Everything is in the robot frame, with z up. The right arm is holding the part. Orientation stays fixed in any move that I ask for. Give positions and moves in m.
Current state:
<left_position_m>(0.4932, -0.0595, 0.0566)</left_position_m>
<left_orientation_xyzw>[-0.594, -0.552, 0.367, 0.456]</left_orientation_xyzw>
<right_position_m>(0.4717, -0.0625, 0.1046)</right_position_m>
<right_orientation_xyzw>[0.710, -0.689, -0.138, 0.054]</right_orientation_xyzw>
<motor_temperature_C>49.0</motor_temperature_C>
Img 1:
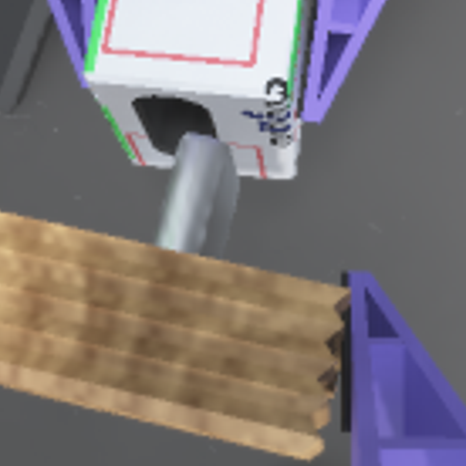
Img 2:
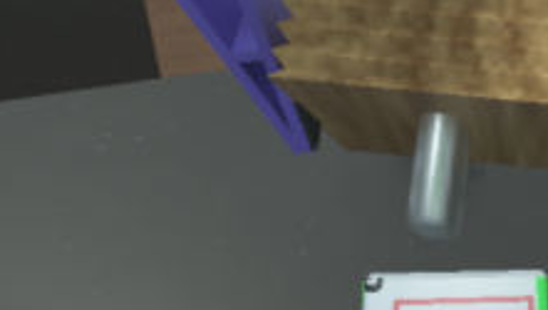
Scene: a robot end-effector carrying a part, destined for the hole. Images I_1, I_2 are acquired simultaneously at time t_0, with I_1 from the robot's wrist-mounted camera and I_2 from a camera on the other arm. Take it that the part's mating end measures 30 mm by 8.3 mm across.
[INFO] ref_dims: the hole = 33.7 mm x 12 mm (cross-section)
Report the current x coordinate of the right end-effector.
0.4717 m

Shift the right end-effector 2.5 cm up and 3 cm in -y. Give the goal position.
(0.4717, -0.0925, 0.1296)
